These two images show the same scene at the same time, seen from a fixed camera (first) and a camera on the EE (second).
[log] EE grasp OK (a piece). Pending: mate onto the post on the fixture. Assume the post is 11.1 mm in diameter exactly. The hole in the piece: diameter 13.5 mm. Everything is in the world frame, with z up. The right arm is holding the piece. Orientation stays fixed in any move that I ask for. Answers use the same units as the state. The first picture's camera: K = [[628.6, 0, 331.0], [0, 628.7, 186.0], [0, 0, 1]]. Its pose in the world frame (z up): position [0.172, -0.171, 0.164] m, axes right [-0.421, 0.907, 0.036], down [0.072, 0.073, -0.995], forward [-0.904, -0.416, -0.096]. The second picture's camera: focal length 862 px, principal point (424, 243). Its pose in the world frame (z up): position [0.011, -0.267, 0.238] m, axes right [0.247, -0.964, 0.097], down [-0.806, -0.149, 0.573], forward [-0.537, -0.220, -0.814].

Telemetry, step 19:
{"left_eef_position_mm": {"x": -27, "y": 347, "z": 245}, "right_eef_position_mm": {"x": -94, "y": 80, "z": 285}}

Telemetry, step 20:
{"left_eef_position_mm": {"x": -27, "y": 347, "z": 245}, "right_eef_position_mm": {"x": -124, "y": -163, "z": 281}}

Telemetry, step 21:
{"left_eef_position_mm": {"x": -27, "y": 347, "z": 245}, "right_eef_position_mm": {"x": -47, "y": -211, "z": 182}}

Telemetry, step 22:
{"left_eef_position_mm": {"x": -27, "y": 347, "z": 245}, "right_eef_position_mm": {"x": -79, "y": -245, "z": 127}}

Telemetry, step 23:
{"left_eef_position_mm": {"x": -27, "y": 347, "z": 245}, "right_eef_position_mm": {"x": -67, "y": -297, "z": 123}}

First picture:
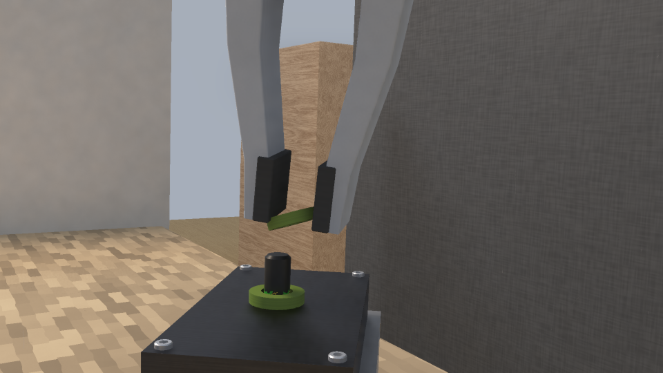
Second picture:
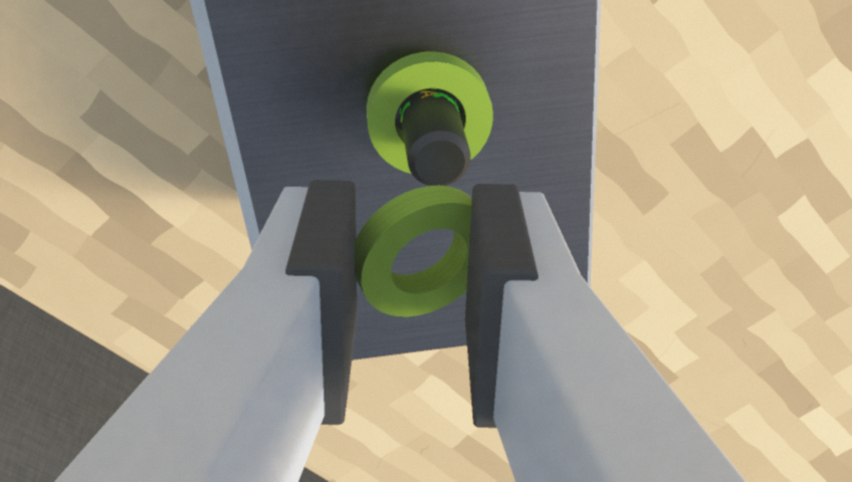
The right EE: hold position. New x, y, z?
{"x": -67, "y": -297, "z": 123}

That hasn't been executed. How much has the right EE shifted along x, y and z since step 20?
{"x": 57, "y": -134, "z": -158}

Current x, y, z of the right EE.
{"x": -67, "y": -297, "z": 123}
